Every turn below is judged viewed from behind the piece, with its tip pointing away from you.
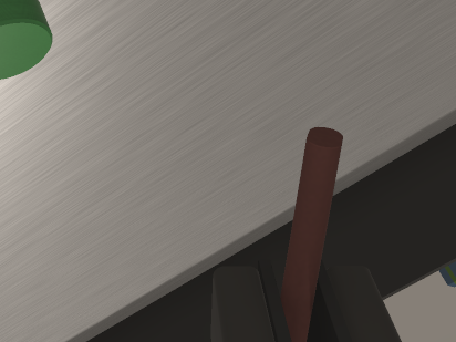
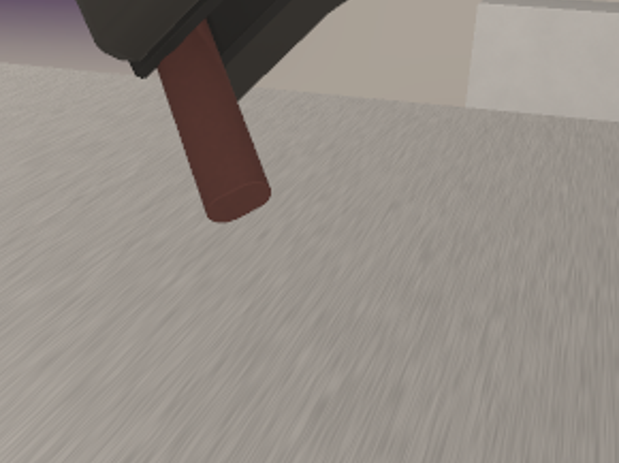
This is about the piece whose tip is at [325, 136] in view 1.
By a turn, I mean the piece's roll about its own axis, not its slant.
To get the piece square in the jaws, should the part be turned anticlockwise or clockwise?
Clockwise

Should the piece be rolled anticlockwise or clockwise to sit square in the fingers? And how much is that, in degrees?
Clockwise, 20 degrees

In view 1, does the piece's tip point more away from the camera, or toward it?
Toward
